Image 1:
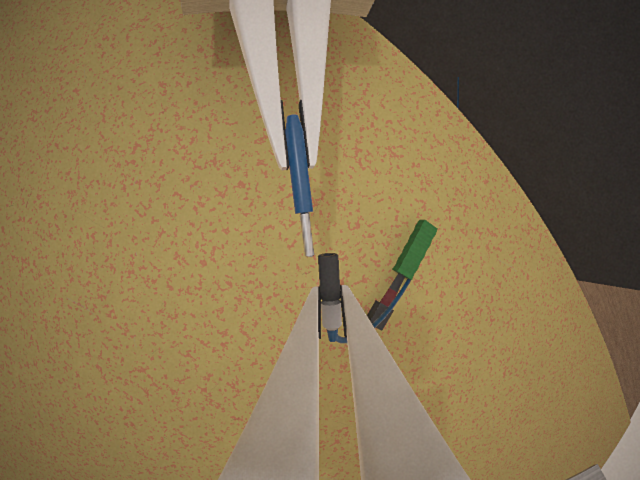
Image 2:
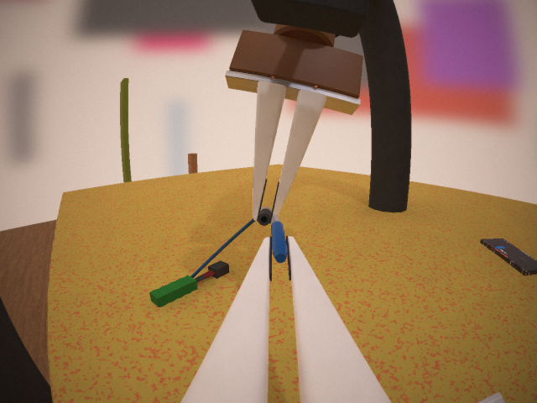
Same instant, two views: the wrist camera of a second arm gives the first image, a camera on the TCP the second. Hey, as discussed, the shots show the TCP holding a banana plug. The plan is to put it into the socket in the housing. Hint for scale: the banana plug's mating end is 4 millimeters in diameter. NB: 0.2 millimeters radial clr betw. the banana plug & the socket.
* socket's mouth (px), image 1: (328, 254)
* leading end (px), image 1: (309, 256)
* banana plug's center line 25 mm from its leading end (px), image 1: (302, 195)
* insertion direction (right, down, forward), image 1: [0.06, 0.98, 0.16]
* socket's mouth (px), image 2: (264, 219)
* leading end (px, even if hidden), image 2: (275, 217)
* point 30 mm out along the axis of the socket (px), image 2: (261, 229)
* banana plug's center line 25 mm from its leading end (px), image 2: (277, 231)
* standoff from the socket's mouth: 0.3 mm
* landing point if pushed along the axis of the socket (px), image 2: (275, 217)
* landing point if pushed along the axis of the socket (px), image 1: (309, 257)
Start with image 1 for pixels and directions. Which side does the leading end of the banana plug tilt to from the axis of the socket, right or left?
right
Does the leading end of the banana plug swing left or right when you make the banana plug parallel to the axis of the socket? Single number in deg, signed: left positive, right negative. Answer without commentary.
4
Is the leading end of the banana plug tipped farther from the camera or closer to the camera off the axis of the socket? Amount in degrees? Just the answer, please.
7° closer
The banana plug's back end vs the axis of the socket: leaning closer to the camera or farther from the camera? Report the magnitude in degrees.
7° farther
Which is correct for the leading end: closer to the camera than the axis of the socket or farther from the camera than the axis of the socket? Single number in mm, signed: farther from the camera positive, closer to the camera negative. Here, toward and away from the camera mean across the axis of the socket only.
-2.9
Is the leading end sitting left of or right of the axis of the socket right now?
left
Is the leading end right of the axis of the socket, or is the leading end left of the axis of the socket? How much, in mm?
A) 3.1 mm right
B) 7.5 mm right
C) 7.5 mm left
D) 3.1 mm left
C
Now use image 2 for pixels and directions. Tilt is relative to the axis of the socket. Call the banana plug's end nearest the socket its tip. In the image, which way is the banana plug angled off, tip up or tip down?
Tip up
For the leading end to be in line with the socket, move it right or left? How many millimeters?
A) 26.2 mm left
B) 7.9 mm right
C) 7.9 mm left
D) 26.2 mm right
C
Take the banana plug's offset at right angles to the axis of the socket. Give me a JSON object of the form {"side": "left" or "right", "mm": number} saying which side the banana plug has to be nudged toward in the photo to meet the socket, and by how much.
{"side": "left", "mm": 7.9}
